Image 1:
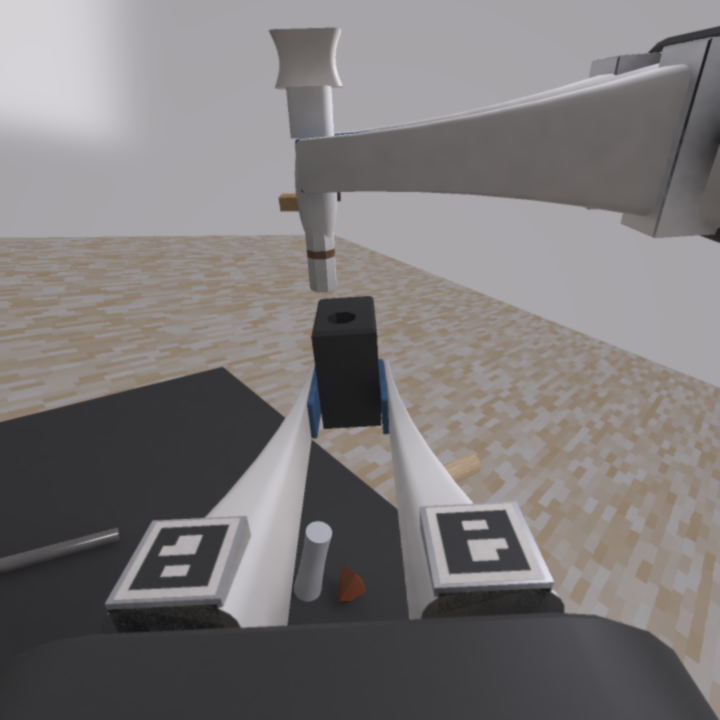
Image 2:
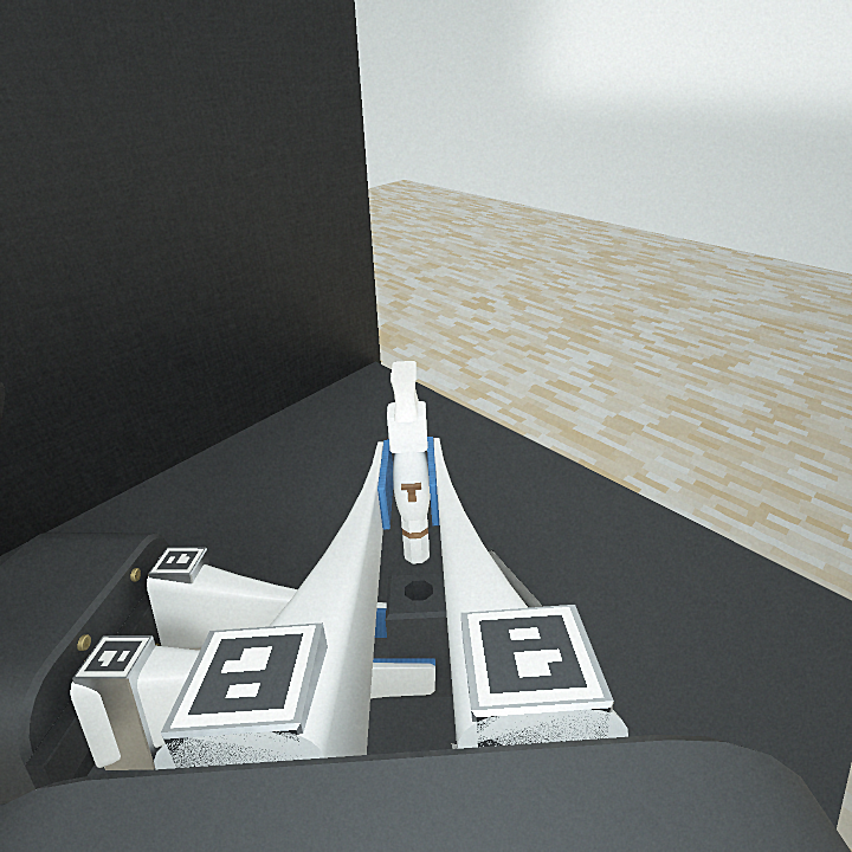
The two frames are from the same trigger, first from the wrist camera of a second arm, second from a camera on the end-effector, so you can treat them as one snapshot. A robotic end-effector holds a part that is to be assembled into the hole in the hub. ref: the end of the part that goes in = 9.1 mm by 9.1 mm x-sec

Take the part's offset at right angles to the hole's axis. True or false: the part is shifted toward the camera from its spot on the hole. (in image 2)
False

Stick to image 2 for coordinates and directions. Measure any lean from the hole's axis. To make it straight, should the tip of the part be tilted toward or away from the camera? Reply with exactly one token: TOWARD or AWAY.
TOWARD

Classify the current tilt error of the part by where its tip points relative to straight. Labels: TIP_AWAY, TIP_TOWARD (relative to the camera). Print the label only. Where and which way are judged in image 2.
TIP_AWAY

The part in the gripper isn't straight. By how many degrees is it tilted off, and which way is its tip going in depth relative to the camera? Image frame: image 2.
2°, tip away from the camera
